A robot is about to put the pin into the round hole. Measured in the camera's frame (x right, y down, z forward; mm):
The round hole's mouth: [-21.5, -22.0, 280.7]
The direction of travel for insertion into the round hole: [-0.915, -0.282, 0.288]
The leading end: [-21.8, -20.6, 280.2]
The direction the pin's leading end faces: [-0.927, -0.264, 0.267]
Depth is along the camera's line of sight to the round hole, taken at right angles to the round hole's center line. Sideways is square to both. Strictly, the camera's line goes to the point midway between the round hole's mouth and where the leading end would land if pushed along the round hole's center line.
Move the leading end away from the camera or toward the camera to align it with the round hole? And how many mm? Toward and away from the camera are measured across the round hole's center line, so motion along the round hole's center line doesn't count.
0.5 mm away

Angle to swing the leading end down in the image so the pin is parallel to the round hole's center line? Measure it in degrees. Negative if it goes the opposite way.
-1

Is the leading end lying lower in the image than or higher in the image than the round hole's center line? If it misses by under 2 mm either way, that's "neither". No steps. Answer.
neither

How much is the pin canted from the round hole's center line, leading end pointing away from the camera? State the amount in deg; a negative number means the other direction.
-1
